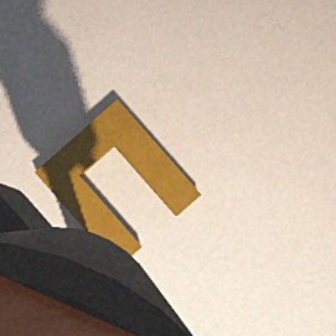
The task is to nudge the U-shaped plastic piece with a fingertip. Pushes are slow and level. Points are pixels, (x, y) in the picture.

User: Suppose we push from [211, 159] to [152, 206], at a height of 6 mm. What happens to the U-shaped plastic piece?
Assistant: It slides, and turns clockwise by about 25° (seen from above).

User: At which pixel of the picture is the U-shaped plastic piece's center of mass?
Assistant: [112, 178]
